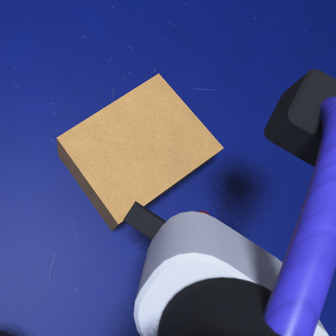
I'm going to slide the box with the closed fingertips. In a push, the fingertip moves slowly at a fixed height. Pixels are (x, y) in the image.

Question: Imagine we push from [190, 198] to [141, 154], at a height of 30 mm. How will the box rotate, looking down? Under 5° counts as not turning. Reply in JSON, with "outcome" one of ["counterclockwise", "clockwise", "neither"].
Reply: {"outcome": "neither"}
